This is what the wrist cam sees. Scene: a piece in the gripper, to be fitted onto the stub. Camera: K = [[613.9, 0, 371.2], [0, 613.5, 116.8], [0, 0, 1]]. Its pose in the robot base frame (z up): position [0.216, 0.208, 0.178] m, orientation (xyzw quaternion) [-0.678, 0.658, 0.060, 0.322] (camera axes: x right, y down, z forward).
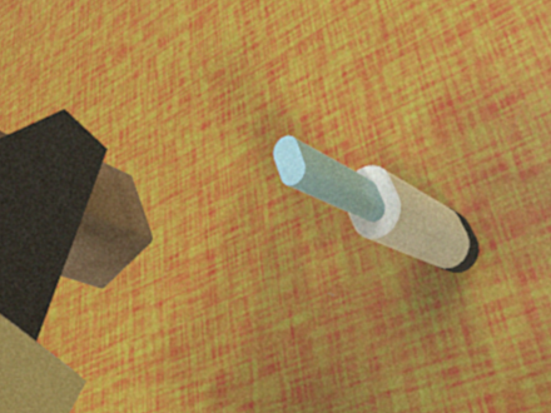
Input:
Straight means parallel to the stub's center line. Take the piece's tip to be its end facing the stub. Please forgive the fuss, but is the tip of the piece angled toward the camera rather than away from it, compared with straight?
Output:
Yes
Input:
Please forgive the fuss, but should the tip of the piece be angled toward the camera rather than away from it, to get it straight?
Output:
No
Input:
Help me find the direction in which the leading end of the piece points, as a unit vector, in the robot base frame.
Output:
[-0.11, -0.01, -0.99]
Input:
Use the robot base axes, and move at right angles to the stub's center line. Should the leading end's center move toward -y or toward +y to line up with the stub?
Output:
-y
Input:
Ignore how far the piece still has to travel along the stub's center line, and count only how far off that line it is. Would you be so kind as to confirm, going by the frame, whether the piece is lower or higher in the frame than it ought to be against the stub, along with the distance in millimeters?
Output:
Lower, 24.0 mm
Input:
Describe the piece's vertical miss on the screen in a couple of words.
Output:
Too far down
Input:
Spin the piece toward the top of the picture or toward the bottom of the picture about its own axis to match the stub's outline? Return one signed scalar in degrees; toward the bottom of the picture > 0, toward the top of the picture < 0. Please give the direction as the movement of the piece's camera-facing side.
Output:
13
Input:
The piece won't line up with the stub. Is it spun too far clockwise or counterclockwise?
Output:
It's spun 13° too far counterclockwise.
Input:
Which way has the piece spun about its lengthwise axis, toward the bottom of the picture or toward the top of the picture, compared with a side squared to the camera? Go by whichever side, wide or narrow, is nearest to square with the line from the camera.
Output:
Down
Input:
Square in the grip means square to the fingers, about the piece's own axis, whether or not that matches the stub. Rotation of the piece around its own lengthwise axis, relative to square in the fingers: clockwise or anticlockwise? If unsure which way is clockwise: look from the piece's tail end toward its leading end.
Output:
Anticlockwise
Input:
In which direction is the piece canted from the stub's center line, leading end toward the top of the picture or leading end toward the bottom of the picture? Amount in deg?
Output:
6° down
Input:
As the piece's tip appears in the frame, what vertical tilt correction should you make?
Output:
Tip tilted up
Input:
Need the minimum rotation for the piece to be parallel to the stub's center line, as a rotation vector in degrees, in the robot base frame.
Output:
[1, -6, 0]
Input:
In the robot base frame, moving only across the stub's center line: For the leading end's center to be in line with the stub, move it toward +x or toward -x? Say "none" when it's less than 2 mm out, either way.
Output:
+x
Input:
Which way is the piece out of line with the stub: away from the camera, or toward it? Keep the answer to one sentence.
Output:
It is out of line away from the camera.
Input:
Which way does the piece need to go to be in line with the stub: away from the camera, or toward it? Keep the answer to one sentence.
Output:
It needs to go toward the camera.
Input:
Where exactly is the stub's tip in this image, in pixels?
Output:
[289, 160]
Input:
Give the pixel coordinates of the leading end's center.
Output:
[117, 229]
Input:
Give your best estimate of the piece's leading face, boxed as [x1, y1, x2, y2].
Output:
[84, 173, 155, 291]
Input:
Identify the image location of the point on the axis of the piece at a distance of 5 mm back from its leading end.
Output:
[96, 220]
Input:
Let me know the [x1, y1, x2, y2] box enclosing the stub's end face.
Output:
[273, 135, 305, 185]
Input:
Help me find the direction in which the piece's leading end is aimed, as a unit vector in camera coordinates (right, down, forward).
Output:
[0.50, 0.46, 0.74]
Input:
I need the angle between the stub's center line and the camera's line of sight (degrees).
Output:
43
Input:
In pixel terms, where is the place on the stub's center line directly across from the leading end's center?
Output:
[228, 130]
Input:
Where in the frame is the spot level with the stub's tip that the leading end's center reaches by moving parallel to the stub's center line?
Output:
[187, 247]
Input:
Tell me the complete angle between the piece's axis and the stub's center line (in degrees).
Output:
6
